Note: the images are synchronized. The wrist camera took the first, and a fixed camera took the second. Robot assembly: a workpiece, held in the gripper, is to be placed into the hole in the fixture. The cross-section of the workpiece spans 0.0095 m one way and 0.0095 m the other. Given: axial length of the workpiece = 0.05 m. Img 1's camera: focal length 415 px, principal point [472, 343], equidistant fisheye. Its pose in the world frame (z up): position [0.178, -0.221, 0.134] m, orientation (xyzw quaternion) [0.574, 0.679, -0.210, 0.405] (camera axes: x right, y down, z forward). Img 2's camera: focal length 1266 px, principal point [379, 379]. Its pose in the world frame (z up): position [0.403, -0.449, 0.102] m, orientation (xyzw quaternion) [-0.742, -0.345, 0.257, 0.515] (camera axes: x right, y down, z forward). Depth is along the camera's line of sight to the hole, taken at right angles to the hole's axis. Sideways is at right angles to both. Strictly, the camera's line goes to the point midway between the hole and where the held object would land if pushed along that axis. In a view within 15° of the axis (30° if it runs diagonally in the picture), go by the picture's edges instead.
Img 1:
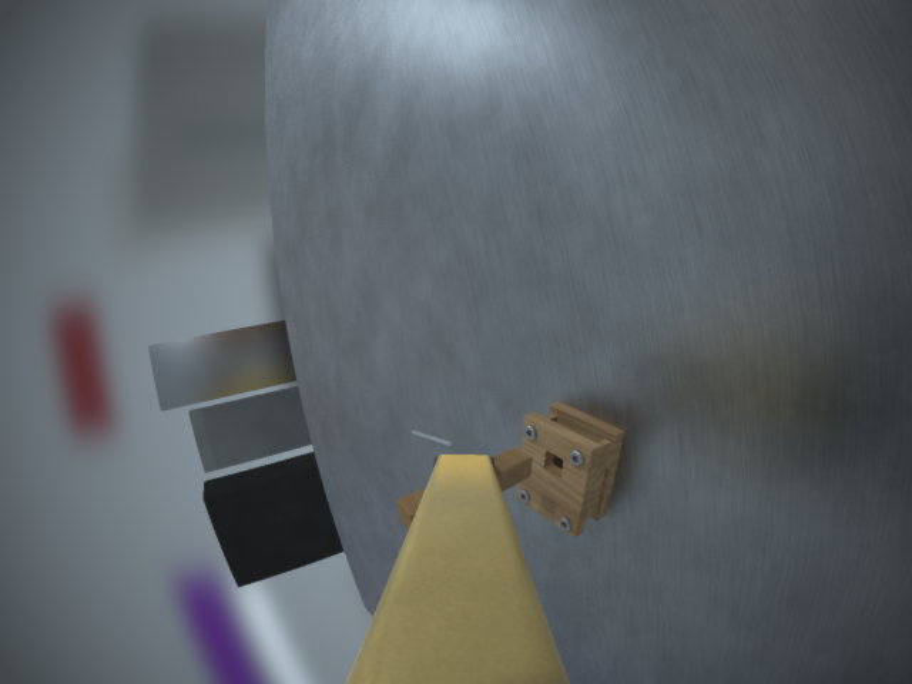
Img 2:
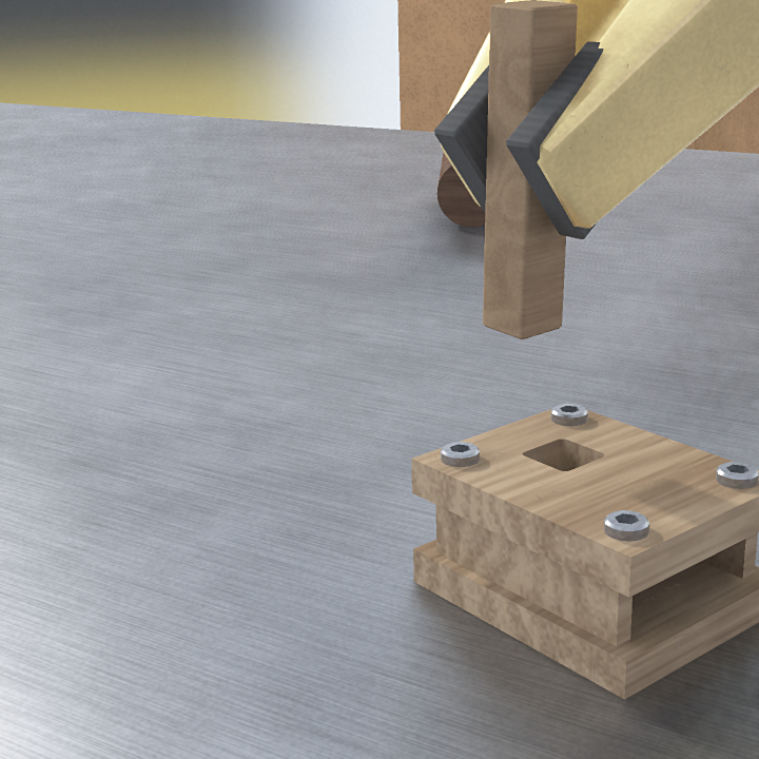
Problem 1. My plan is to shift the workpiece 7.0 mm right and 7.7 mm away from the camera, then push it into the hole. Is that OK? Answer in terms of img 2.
No. That move goes the wrong way. Move the workpiece 7.0 mm right and 7.7 mm towards the camera. Then guide it straight in.
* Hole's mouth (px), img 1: [553, 464]
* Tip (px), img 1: [523, 461]
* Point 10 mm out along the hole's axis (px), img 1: [536, 473]
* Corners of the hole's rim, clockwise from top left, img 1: [545, 449], [563, 459], [560, 479], [543, 469]
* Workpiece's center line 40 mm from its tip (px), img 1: [431, 506]
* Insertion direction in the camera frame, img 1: [0.79, -0.18, 0.58]
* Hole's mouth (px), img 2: [563, 454]
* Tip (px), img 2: [522, 326]
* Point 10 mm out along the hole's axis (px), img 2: [565, 395]
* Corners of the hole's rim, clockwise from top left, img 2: [519, 453], [562, 437], [608, 455], [565, 472]
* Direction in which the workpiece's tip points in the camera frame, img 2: [0.01, 0.93, 0.37]
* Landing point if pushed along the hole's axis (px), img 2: [520, 435]
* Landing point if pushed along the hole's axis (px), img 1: [557, 444]
